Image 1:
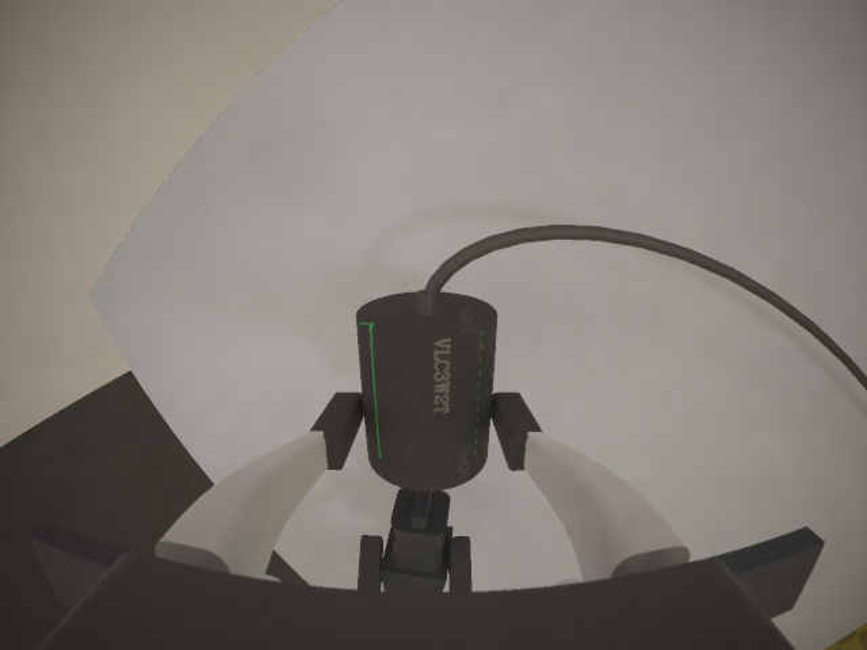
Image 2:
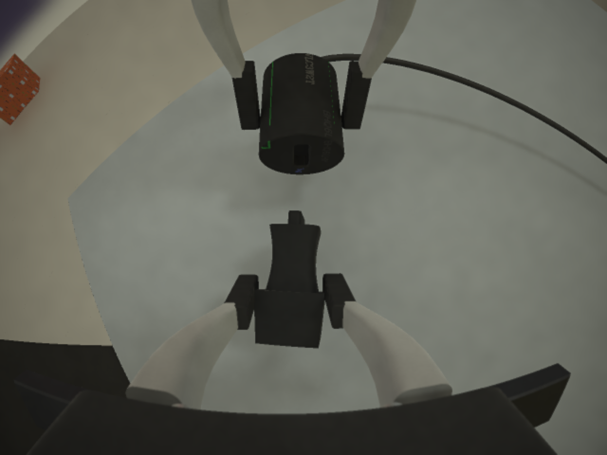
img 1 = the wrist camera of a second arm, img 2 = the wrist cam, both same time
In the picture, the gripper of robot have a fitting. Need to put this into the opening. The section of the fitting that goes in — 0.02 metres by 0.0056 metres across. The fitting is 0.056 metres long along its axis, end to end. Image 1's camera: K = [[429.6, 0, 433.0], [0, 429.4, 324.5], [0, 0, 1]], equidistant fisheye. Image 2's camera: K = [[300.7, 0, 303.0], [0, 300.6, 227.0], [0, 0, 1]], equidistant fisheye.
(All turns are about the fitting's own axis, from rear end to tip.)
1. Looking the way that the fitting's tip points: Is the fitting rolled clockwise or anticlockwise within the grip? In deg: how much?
anticlockwise, 7°
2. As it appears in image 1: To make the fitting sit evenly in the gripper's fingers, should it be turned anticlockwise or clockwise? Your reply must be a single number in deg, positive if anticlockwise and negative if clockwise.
7
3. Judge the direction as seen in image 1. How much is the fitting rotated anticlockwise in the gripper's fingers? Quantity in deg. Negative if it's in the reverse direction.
-7
